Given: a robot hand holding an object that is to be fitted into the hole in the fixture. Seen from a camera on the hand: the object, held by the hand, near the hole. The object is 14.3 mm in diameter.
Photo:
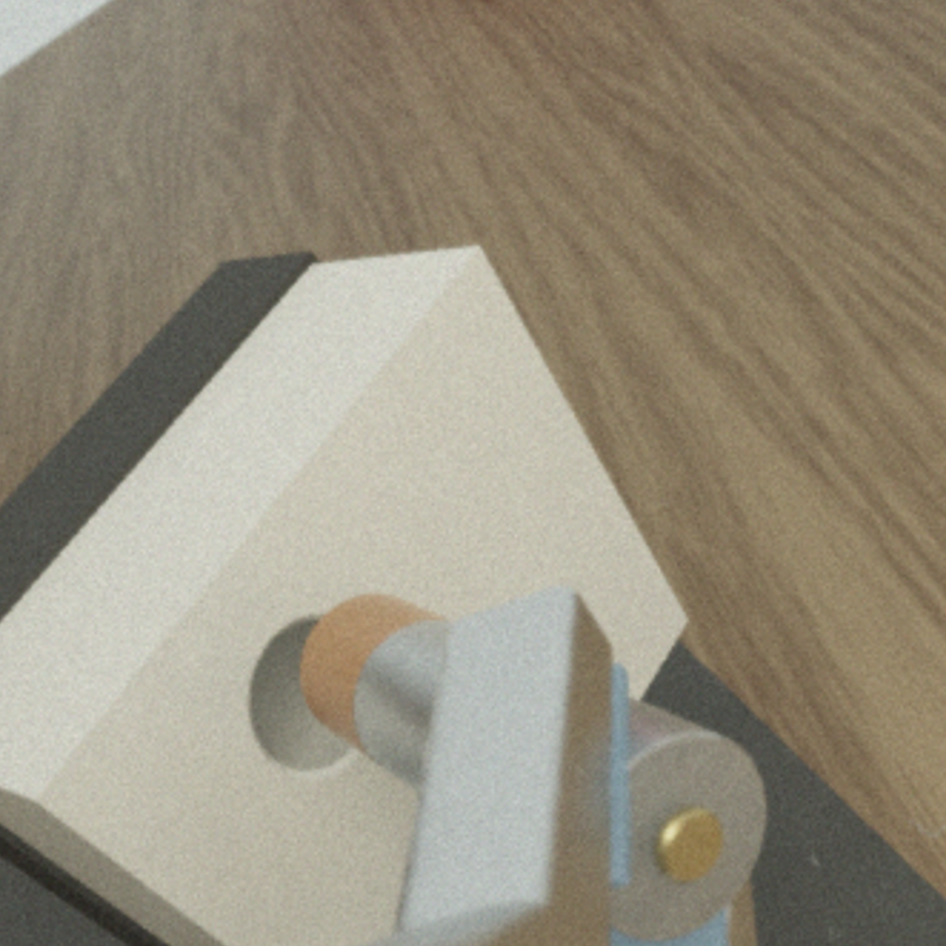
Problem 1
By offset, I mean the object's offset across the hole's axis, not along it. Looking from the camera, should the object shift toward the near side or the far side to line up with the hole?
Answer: Far side

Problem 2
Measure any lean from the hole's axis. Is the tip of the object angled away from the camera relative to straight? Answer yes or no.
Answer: yes

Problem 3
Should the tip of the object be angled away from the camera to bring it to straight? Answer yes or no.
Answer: no

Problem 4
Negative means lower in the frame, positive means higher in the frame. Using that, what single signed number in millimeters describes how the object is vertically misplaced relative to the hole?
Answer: +3.9 mm

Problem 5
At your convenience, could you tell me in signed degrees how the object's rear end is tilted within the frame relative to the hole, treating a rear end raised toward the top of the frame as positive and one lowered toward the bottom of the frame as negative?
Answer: -9°
